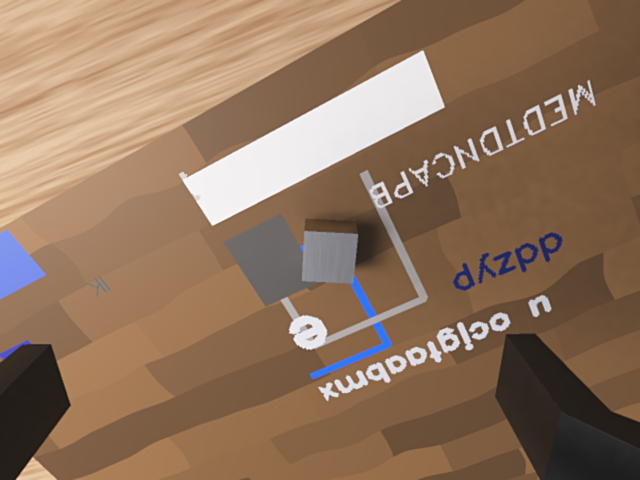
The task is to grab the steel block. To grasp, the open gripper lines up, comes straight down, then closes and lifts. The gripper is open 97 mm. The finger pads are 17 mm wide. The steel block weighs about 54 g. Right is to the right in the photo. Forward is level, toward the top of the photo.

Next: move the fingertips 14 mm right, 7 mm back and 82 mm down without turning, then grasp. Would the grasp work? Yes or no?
Yes

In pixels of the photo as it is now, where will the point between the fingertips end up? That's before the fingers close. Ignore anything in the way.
[332, 250]
